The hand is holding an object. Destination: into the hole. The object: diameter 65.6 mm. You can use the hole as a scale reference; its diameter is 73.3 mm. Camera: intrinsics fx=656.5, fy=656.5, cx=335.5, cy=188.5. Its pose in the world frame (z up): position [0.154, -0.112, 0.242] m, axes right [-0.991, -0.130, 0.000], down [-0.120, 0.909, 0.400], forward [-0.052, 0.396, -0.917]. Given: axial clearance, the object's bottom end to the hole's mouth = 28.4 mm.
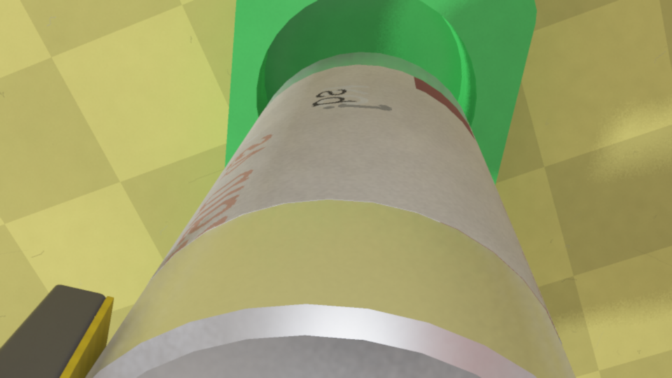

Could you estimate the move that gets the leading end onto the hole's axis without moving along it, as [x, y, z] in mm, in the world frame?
[-0.7, -10.1, 0.0]
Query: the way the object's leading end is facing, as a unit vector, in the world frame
[-0.07, 0.02, -1.00]
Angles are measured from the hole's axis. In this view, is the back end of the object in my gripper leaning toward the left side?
Yes
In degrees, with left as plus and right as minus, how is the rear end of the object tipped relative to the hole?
+4°
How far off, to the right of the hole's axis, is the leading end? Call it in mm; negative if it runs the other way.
-3.3
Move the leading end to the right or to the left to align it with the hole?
right
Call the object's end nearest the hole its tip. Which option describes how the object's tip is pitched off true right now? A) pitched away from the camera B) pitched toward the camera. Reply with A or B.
A
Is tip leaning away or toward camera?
away
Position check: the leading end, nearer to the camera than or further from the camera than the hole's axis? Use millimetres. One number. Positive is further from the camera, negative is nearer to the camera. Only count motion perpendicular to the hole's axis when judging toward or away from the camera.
9.6
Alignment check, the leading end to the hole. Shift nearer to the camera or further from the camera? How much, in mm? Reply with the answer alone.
nearer, 9.6 mm
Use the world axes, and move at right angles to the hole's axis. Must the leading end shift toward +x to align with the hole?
no
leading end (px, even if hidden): [363, 161]
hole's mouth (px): [366, 102]
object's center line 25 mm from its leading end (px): [360, 192]
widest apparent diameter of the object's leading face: 205 px
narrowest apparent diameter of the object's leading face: 193 px
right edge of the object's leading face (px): [466, 149]
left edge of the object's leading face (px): [263, 171]
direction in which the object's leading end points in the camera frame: [0.07, -0.37, 0.93]
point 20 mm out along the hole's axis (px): [369, 120]
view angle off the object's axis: 19°
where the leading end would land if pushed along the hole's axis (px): [359, 130]
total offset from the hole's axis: 10.2 mm
